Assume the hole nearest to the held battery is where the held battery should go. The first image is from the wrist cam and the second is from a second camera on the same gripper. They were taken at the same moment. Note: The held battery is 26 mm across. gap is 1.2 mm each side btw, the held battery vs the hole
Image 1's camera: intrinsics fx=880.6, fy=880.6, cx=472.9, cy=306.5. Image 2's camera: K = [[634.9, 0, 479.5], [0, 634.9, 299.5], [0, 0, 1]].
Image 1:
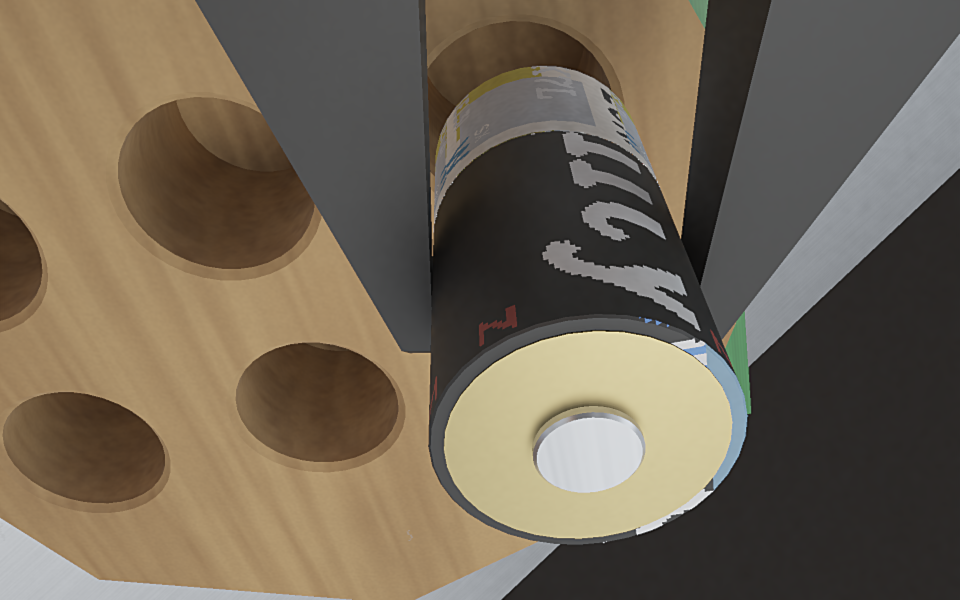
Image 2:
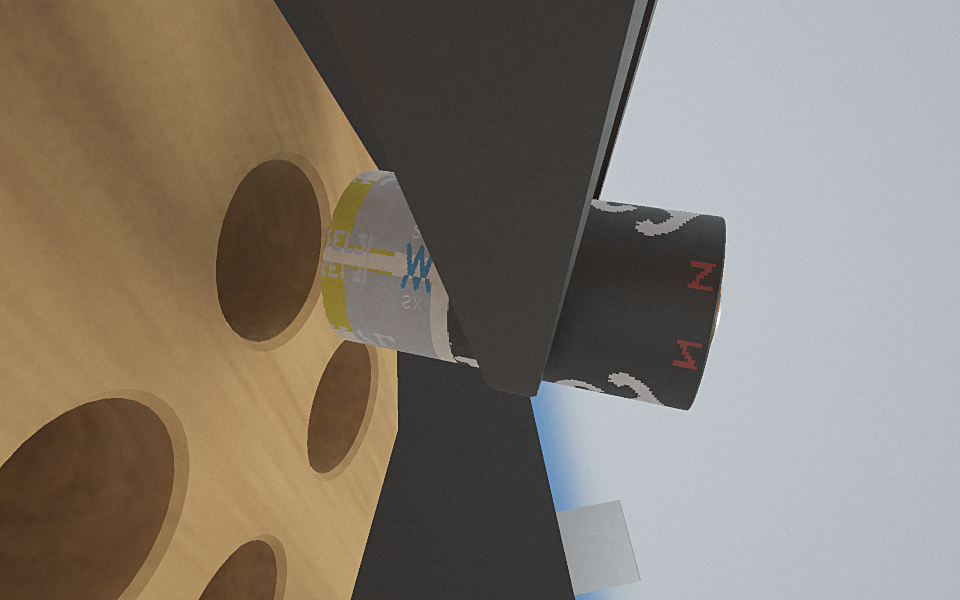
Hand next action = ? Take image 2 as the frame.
Move the held battery 0.002 m toward the bottom of the picture and 0.001 m nearer to the camera. Then slide it straight in.
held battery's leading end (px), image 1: (537, 163)
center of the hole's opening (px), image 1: (514, 125)
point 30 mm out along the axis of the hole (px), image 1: (530, 239)
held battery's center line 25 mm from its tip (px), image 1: (556, 273)
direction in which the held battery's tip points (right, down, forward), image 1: [-0.02, -0.59, 0.81]
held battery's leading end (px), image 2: (363, 255)
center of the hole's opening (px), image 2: (282, 253)
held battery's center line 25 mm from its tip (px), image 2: (523, 283)
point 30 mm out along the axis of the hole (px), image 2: (466, 285)
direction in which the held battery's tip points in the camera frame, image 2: [-0.96, -0.17, 0.24]
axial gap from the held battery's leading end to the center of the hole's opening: 0.013 m
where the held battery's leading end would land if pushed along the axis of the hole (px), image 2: (289, 243)
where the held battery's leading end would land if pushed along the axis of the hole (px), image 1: (529, 121)
